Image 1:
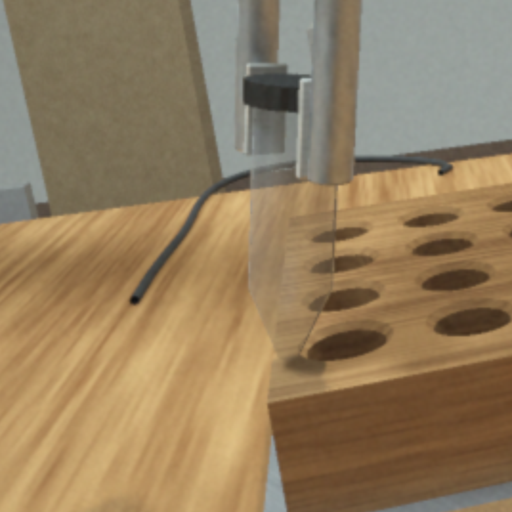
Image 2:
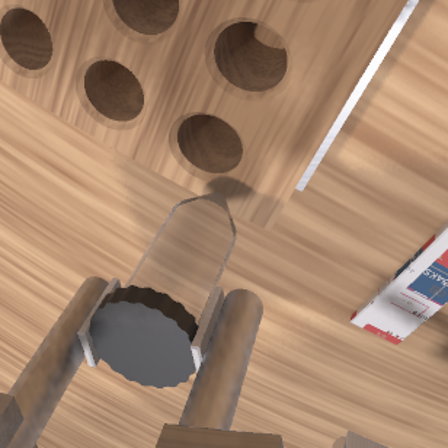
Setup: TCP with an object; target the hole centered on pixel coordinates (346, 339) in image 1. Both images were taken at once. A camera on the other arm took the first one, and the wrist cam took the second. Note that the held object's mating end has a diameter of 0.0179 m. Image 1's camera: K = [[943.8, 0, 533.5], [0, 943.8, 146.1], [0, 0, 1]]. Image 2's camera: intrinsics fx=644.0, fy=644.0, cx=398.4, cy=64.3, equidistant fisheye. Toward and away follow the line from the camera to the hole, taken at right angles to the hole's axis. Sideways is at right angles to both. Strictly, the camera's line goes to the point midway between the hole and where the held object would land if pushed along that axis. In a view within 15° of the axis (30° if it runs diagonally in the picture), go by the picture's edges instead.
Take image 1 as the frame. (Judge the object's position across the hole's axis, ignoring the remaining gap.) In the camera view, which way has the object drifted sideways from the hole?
To the left
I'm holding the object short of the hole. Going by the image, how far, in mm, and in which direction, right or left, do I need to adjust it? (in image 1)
13.1 mm, right
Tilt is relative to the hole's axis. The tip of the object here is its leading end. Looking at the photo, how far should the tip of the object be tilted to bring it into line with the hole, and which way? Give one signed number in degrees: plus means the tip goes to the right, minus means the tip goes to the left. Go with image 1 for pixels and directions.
11.0°
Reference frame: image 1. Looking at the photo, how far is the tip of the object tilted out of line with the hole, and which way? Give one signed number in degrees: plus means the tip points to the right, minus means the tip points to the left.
-11.0°
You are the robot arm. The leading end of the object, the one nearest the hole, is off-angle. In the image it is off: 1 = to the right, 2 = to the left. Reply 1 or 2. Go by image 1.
2
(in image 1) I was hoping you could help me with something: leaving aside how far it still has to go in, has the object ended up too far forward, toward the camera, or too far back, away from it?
forward
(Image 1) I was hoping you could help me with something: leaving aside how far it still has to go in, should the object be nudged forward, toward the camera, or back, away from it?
back
